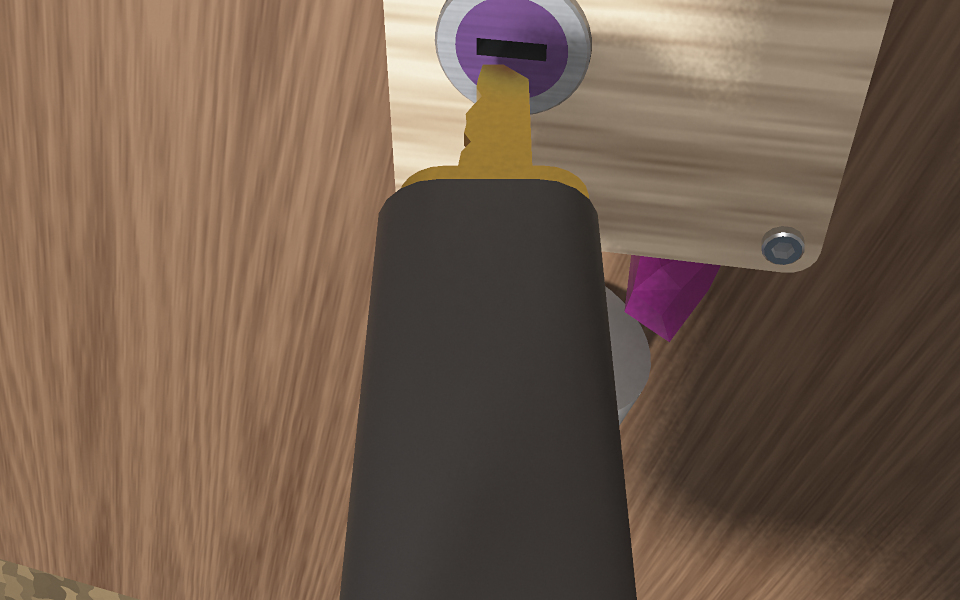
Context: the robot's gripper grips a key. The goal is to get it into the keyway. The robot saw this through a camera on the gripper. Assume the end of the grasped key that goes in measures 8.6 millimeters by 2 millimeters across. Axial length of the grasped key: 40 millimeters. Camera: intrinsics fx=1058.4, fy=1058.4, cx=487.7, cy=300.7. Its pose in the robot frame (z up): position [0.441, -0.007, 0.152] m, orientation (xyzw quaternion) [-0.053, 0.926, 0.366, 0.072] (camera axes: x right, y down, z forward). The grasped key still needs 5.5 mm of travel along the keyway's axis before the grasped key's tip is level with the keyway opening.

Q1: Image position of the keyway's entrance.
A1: (511, 49)
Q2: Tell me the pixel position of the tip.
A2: (493, 71)
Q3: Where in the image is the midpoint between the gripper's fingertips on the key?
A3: (488, 272)
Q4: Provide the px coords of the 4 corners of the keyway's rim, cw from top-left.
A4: (476, 37), (547, 44), (546, 61), (476, 54)
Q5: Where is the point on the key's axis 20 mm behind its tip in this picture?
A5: (493, 177)
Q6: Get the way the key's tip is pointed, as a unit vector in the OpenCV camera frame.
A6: [0.00, -0.74, 0.67]
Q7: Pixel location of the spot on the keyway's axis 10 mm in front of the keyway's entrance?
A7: (498, 90)
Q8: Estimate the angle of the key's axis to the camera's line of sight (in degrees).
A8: 35.5°
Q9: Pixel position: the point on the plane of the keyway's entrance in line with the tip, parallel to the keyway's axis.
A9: (500, 48)
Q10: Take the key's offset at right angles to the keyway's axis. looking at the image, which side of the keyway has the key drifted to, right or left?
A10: left
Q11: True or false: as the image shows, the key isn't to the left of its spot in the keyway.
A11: False
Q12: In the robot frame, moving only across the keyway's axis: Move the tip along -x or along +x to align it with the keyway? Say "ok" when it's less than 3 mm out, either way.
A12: ok
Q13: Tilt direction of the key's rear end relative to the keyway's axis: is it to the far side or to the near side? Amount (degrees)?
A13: Far side, 2.2°
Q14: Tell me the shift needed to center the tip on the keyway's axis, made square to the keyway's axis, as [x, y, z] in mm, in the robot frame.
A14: [-1.4, -0.1, 0.0]
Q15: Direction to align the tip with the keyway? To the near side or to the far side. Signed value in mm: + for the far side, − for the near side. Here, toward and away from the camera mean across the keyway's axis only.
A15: -0.4
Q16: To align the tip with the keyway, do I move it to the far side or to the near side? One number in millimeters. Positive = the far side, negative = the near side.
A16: -0.4
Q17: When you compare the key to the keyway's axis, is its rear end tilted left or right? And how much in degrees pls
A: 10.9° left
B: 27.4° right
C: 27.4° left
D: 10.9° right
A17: D
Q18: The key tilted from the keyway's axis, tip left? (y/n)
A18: Yes
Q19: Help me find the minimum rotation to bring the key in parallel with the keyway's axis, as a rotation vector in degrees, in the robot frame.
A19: [5, 10, 0]
